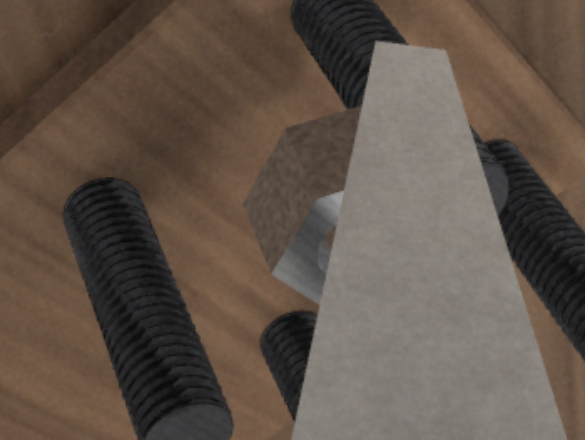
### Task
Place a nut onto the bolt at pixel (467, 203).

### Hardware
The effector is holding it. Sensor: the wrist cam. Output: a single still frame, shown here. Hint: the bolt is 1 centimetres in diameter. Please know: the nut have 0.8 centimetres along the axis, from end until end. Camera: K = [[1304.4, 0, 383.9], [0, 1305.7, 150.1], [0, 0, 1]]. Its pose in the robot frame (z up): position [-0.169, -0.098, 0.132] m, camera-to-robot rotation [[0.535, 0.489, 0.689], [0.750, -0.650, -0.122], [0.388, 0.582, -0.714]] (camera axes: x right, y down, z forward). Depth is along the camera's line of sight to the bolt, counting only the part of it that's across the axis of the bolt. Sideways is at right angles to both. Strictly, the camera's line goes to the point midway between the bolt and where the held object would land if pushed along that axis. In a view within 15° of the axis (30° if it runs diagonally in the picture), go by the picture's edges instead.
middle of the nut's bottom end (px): (340, 170)
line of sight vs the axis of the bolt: 48 degrees
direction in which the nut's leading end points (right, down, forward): [-0.36, -0.70, 0.61]
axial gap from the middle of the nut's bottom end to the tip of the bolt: 2 mm
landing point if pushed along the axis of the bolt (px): (334, 160)
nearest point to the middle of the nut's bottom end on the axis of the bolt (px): (474, 212)
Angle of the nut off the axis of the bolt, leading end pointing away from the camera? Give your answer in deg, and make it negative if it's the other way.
-7
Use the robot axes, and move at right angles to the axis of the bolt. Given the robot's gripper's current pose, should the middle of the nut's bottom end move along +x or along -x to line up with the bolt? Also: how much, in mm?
+x, 16 mm
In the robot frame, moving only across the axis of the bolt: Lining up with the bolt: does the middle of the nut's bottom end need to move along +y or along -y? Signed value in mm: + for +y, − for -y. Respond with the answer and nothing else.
6
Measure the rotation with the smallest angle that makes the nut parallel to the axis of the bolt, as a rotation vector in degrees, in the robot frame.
[-7, -6, 0]
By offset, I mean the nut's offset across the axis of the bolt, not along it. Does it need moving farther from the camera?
Yes.
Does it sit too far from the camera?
No.
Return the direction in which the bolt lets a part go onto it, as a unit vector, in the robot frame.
[0.00, 0.00, -1.00]
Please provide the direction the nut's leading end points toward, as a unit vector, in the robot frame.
[-0.11, 0.11, -0.99]
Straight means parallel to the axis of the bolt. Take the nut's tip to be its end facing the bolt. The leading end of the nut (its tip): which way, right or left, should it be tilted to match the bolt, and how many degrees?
Left, 5°
